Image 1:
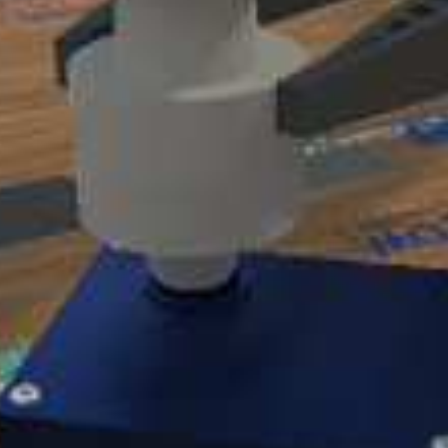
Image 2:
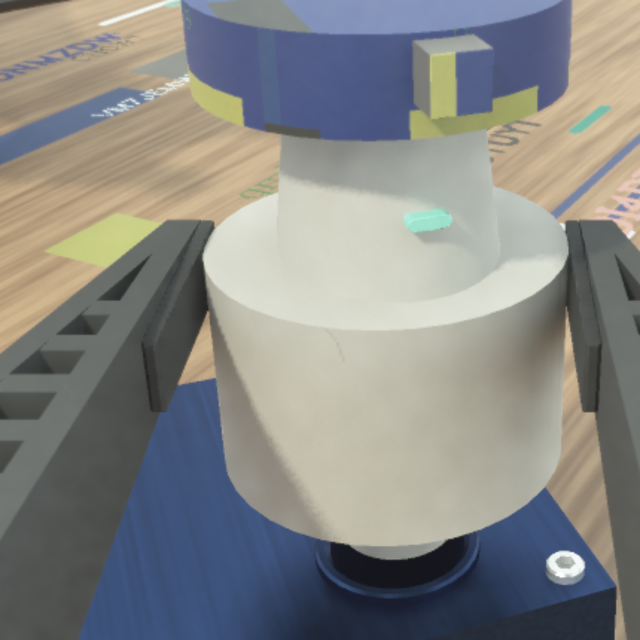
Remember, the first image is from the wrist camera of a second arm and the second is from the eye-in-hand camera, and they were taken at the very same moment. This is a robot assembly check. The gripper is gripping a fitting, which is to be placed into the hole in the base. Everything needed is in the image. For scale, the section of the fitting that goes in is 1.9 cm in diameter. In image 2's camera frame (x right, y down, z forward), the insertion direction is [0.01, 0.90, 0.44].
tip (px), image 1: (192, 271)
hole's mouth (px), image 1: (196, 277)
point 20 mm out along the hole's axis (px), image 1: (195, 189)
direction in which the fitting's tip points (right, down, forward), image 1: [0.04, 0.79, 0.61]
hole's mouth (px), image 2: (397, 539)
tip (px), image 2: (397, 522)
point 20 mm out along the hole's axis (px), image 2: (391, 424)
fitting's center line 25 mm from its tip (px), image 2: (392, 375)
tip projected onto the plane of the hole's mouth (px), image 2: (397, 532)
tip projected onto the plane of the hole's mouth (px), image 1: (192, 279)
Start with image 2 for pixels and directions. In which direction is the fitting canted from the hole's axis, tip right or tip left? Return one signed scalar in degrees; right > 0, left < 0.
-1
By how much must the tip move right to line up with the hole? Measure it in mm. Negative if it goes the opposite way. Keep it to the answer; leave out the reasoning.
0
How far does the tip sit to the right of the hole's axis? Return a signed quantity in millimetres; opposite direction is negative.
0
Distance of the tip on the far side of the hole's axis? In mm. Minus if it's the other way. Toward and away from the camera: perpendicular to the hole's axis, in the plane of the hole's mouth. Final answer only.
+2
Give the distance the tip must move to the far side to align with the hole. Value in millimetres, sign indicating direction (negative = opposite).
-2
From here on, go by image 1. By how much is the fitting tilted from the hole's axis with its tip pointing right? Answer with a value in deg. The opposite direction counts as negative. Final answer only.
+1
